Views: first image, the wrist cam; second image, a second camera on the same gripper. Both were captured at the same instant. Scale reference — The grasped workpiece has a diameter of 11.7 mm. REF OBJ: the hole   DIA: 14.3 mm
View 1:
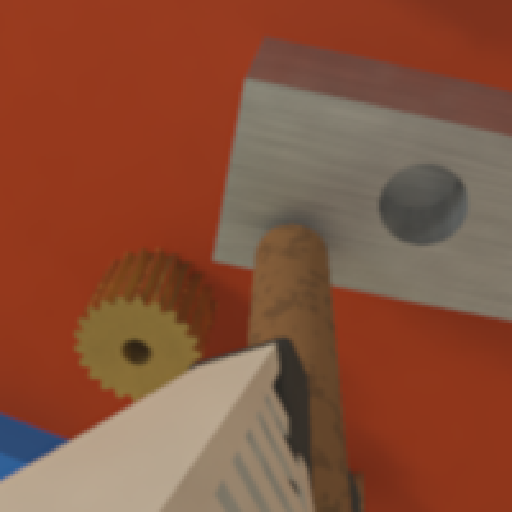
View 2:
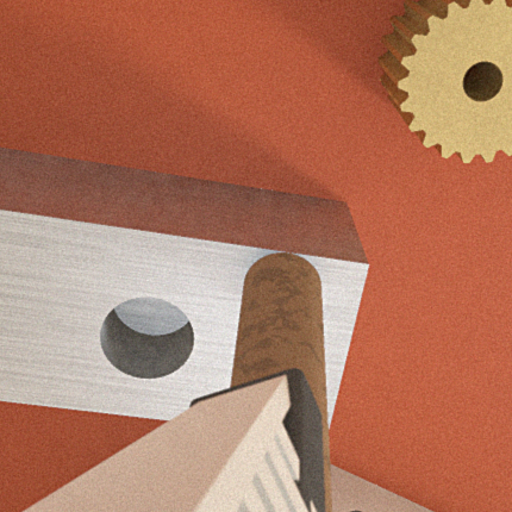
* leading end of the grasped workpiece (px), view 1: (291, 257)
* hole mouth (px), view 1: (424, 205)
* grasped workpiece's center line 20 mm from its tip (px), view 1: (292, 324)
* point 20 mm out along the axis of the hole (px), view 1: (435, 269)
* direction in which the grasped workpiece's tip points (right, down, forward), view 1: [0.00, -0.40, 0.92]
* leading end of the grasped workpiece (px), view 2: (282, 287)
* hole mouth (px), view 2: (147, 338)
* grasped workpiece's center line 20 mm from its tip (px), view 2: (279, 361)
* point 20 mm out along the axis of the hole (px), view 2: (133, 414)
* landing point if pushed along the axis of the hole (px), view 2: (281, 281)
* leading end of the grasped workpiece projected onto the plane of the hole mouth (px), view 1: (292, 251)
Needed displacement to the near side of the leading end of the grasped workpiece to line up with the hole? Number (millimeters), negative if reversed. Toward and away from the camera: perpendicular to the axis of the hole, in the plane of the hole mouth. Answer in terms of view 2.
-10.4
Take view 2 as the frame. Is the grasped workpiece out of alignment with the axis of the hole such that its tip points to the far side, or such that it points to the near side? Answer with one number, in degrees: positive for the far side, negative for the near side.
-2
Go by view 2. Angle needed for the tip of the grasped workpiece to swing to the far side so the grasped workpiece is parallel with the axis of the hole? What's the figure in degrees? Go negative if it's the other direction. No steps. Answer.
2
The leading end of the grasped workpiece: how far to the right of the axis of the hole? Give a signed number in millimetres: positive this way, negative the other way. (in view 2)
20.0
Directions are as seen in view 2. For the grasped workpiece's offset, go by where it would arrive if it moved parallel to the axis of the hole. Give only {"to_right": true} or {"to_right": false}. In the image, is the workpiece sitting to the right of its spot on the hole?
{"to_right": true}
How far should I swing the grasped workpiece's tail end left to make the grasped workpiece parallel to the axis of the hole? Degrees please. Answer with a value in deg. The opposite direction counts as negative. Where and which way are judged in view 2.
-4
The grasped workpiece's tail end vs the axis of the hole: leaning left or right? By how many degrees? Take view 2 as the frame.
left, 4°
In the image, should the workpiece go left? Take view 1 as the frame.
No
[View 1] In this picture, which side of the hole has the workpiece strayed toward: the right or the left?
It has strayed toward the left.
